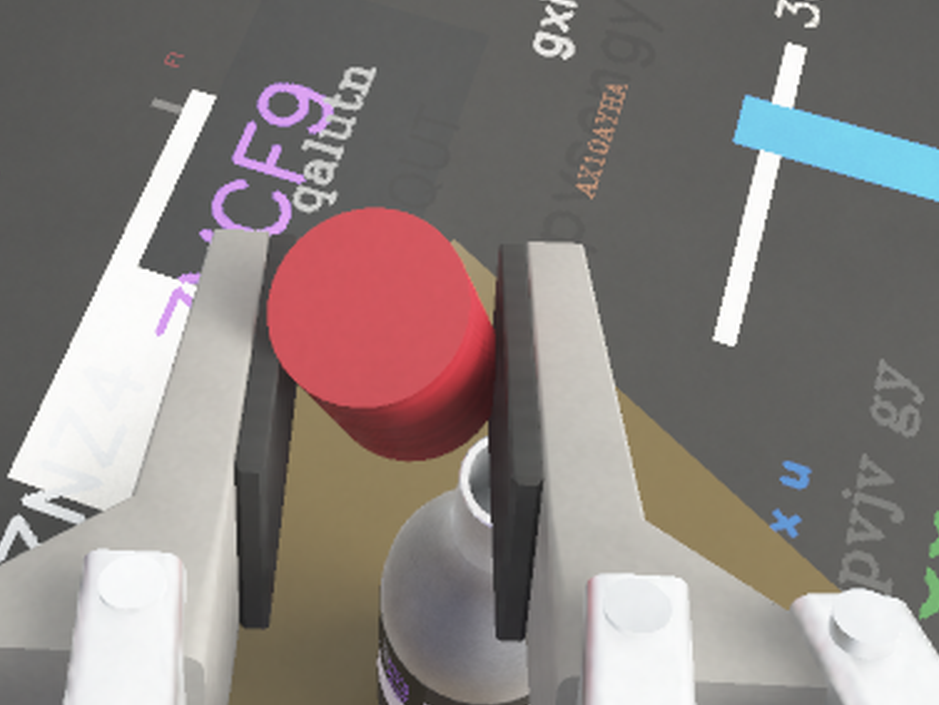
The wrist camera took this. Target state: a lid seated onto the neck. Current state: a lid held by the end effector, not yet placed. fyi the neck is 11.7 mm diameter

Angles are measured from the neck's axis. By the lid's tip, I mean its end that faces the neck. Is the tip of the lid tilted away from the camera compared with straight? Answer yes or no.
yes
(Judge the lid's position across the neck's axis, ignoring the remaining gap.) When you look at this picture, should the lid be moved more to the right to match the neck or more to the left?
right
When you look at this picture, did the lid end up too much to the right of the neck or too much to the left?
left
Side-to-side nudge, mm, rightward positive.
11.6 mm
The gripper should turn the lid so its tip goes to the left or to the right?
So the tip goes to the left.
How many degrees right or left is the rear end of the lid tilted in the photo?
11° left.
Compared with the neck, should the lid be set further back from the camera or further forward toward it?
Further back
